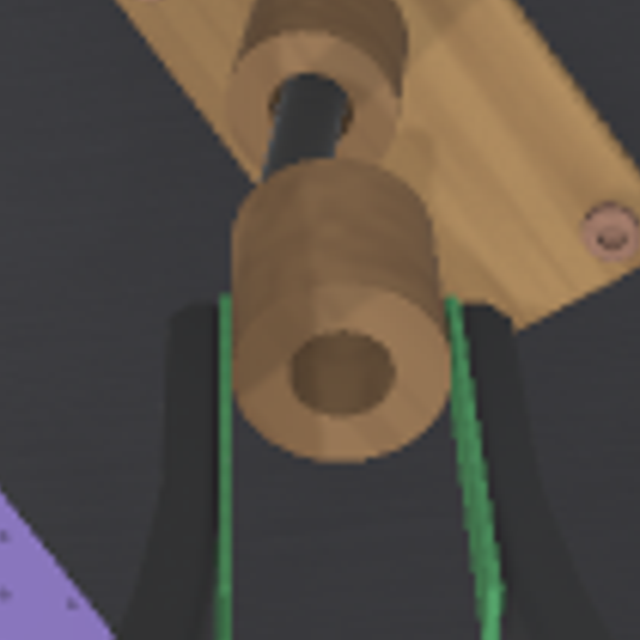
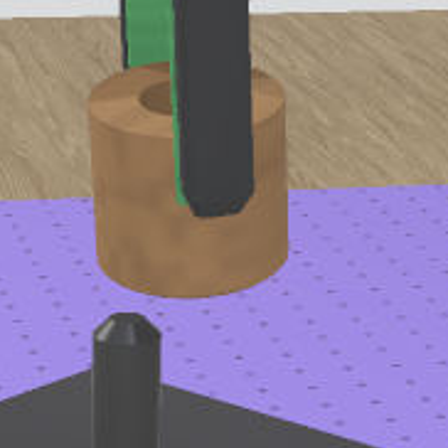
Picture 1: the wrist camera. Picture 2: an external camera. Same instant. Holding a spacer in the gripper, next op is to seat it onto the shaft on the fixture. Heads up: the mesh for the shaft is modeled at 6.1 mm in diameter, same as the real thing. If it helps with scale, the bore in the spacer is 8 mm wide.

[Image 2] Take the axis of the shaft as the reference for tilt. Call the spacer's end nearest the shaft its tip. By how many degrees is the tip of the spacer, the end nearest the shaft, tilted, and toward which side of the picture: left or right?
3° to the right

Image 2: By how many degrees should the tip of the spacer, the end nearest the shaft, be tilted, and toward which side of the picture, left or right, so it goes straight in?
3° to the left

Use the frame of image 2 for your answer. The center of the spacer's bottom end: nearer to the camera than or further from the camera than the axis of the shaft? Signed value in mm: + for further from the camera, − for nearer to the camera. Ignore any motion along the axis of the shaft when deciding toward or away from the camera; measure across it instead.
-3.8

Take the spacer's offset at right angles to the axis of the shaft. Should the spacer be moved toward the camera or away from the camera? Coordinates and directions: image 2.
away from the camera

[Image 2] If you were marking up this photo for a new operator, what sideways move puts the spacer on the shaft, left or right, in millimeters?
Left, 5.6 mm

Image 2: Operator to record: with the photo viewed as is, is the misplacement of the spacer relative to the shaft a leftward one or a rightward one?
Rightward

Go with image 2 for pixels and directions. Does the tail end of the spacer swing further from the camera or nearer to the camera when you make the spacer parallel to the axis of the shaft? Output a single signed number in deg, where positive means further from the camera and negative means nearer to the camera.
10

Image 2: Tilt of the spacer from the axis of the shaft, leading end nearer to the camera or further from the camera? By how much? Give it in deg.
Further, 10°
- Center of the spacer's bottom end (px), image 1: [332, 240]
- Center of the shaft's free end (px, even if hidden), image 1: [282, 235]
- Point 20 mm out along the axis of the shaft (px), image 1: [248, 388]
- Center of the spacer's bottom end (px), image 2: [193, 255]
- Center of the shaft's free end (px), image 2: [127, 317]
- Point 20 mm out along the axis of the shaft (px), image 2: [130, 95]
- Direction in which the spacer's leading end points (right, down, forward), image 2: [0.01, 0.90, 0.44]
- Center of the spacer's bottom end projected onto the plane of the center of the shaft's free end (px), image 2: [191, 332]
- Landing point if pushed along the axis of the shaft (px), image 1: [341, 192]

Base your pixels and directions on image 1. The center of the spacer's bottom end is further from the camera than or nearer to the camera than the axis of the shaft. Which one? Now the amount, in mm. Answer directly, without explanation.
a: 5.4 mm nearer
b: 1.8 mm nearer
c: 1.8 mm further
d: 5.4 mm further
a

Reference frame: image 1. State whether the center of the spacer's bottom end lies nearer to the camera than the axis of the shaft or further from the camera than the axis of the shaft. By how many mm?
Nearer, 5.4 mm
